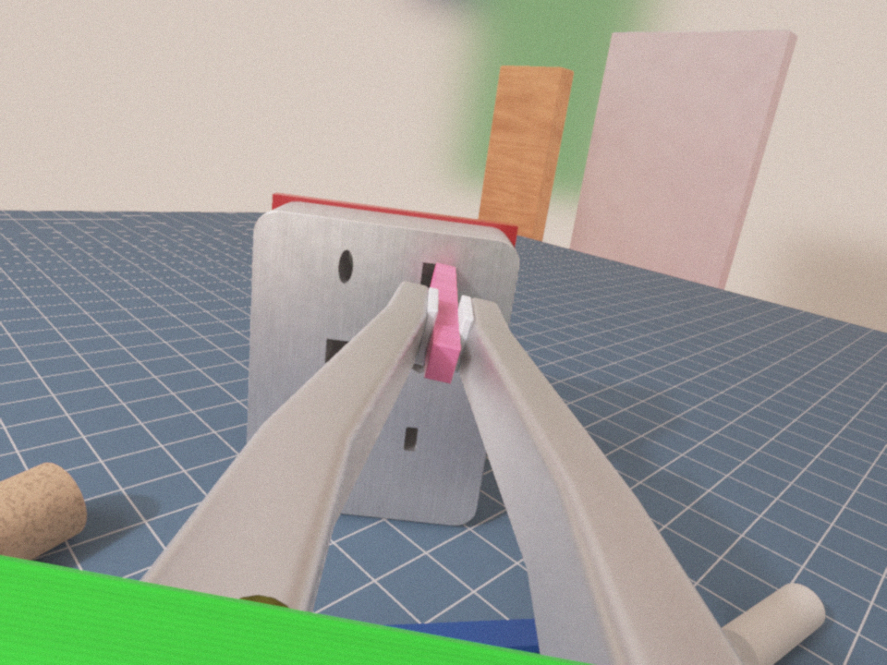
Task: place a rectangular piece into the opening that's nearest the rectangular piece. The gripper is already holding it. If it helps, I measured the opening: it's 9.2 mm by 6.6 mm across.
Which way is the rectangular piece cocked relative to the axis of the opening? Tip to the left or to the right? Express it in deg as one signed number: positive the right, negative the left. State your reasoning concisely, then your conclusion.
Tip at (442, 277)
50 mm back along its center line: (442, 340)
If it were straight, that would be at (443, 326)
The difference has a component of 1.5 px to the left
At about 4.28 px/mm, that's 1.5 / 4.28 = 0.4 mm
Its back end leans asin(0.4 / 50) = 0° that way
So: 0
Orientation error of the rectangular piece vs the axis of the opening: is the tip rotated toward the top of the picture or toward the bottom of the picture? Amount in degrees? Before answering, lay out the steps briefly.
Tip at (442, 277)
50 mm back along its center line: (442, 340)
If it were straight, that would be at (443, 326)
The difference has a component of 14.0 px toward the bottom of the picture
At about 4.06 px/mm, that's 14.0 / 4.06 = 3.4 mm
Its back end leans asin(3.4 / 50) = 4° that way, so its tip points toward the top of the picture
So: up, 4°
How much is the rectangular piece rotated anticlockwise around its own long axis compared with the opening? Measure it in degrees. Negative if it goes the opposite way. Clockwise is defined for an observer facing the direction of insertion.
-7
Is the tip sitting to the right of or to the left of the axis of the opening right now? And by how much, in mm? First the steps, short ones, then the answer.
Tip at (442, 277), opening at (431, 277)
Gap along the axis ≈ 0.5 mm
Pushed straight in, it lands at (442, 277)
Its miss has a component of 10.9 px to the right
Scale that way ≈ 3.2 px/mm
Offset = 10.9 / 3.2 = 3.4 mm
So: right, 3.4 mm
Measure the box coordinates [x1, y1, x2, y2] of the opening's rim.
[419, 262, 444, 293]
